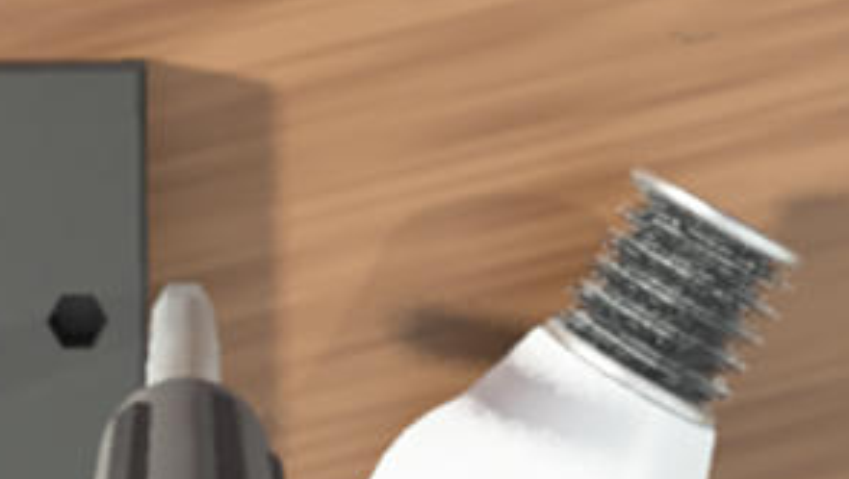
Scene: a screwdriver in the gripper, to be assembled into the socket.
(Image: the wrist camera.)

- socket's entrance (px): [77, 321]
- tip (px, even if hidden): [183, 309]
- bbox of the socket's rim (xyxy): [47, 293, 107, 349]
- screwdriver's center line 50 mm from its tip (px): [184, 411]
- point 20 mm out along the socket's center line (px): [69, 356]
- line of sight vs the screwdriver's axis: 12°
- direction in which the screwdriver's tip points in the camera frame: [-0.01, -0.01, 1.00]

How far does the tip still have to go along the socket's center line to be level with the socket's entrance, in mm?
Unclear when looking along the axis: probably 0 to 22 mm. A look from the side would settle it.
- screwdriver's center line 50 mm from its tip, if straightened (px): [186, 411]
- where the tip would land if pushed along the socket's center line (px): [183, 298]
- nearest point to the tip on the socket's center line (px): [74, 333]

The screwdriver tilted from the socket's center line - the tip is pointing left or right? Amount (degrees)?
0°

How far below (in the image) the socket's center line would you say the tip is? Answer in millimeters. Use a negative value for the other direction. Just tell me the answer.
-3

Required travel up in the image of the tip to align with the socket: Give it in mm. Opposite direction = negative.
-3
